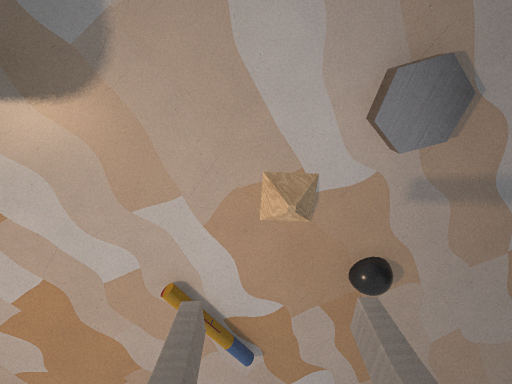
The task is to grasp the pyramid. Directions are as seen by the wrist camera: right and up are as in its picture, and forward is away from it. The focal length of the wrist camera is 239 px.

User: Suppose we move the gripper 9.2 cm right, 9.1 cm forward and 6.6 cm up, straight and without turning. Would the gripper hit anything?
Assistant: No

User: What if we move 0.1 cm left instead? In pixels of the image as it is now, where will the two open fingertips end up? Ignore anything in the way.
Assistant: (202, 317) and (351, 313)

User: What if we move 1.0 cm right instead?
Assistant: (229, 317) and (378, 313)

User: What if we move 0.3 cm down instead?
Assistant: (203, 324) and (353, 320)

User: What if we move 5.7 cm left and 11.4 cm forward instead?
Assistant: (166, 247) and (233, 246)
